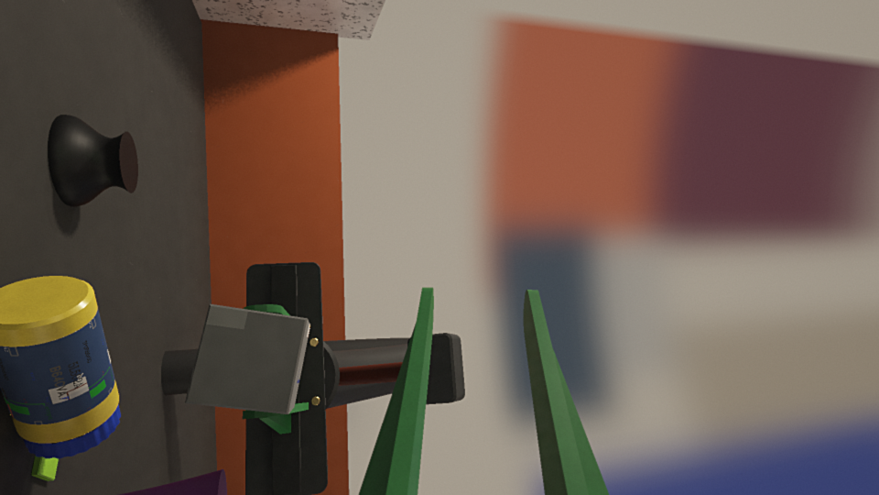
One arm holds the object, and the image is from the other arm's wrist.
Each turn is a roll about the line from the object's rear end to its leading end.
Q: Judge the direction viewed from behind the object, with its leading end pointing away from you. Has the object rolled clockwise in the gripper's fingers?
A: no
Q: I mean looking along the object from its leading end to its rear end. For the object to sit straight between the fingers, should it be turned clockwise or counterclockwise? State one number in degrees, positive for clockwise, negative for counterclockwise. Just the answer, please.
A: -13
